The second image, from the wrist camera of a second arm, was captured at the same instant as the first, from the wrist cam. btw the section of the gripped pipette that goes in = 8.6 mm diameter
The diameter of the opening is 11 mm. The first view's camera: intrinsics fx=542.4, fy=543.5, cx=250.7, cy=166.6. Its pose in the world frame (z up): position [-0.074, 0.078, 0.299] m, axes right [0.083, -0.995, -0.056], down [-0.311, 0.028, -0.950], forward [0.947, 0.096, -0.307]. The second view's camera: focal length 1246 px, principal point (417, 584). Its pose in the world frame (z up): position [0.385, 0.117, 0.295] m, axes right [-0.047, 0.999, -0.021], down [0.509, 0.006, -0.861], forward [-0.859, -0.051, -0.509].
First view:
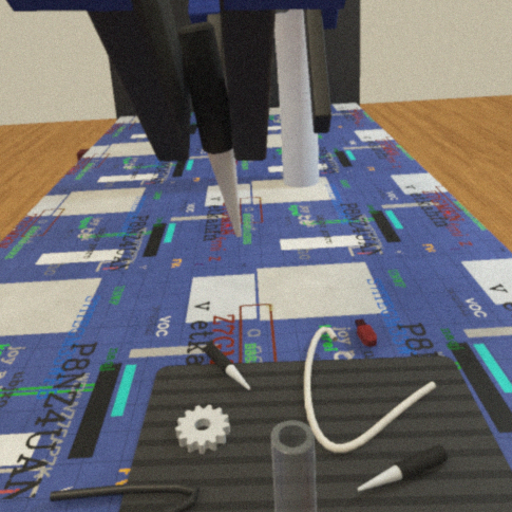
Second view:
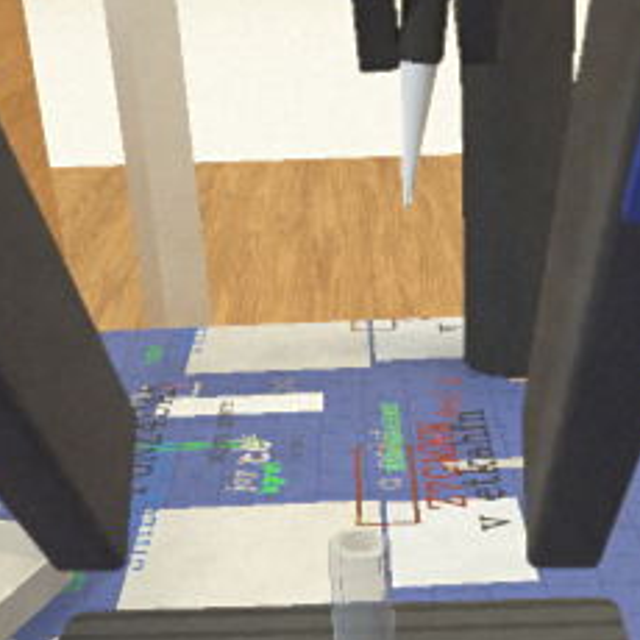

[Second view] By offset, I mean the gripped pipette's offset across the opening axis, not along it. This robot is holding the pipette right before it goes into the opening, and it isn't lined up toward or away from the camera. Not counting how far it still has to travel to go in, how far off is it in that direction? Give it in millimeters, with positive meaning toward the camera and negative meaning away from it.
-4.6 mm

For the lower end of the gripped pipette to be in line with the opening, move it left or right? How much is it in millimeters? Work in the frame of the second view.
left, 15.1 mm

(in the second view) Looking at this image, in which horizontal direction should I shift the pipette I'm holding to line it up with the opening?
To the left.

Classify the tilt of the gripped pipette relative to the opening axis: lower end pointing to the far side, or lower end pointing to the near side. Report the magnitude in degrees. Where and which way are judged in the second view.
near side, 4 degrees

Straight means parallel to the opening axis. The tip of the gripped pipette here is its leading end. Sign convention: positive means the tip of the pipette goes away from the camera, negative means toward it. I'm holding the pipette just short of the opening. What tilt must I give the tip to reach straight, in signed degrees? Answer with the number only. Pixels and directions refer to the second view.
4
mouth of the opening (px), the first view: (292, 436)
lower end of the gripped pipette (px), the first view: (238, 235)
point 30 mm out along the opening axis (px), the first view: (289, 370)
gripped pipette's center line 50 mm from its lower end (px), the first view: (207, 88)
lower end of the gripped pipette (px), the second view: (406, 203)
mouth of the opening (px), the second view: (359, 541)
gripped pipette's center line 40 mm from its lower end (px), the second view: (423, 18)
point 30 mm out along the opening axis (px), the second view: (354, 438)
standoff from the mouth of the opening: 87.5 mm
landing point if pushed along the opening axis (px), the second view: (414, 531)
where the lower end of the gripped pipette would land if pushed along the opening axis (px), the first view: (253, 447)
